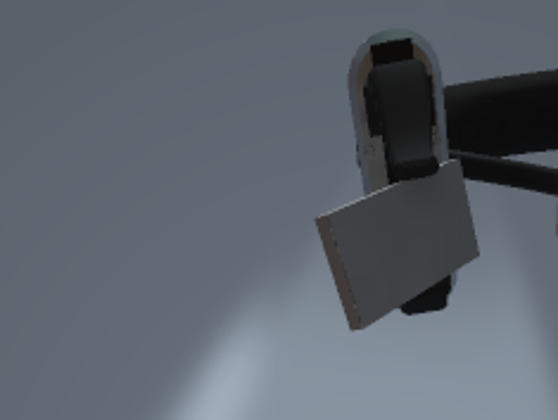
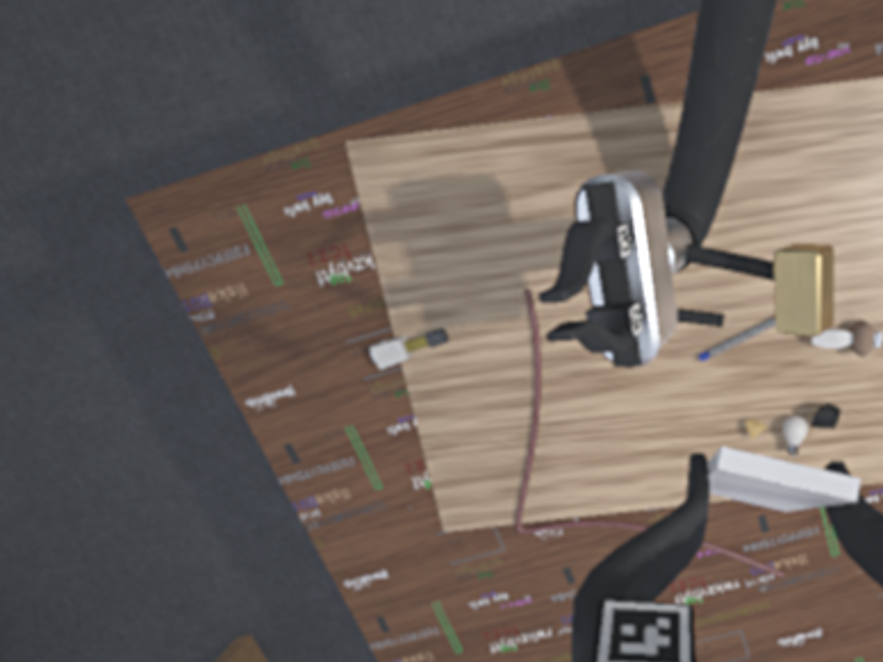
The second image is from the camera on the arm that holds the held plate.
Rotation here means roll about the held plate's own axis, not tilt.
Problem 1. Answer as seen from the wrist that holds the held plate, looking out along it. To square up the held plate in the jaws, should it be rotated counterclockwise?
yes
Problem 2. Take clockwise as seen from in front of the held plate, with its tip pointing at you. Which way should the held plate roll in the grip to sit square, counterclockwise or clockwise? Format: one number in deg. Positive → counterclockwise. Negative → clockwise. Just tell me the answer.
-10
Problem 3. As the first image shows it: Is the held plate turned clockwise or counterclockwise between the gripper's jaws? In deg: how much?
counterclockwise, 10°
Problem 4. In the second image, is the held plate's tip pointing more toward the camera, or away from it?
away
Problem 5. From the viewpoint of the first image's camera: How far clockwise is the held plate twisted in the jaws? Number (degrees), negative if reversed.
-10
